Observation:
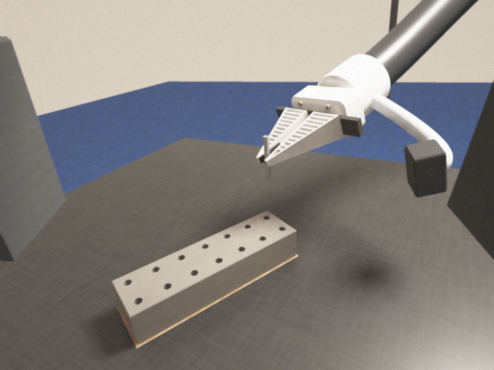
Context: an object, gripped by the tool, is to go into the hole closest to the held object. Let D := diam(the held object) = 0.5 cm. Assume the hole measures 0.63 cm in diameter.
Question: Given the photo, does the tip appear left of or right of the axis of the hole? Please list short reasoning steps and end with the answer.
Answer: Tip at (268, 178), hole at (266, 217)
Gap along the axis ≈ 44.0 mm
Pushed straight in, it lands at (268, 218)
Its miss has a component of 2.2 px right
Scale that way ≈ 1.03 px/mm
Offset = 2.2 / 1.03 = 2.1 mm
Answer: right
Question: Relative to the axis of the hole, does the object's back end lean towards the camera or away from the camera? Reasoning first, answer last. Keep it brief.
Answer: If it were straight, the object would be seen about 62° from end-on
It's seen about 68° from end-on
Its back end leans 68 - 62 = 6° away from the camera, so its tip points towards the camera
Answer: away
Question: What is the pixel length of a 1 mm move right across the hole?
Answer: 1.0
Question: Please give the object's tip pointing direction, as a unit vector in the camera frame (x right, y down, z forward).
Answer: [0.08, 0.92, 0.40]
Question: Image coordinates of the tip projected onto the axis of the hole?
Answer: (265, 177)
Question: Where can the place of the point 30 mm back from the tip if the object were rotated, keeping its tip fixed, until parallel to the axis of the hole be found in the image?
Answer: (267, 147)
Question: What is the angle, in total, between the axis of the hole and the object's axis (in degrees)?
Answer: 6°
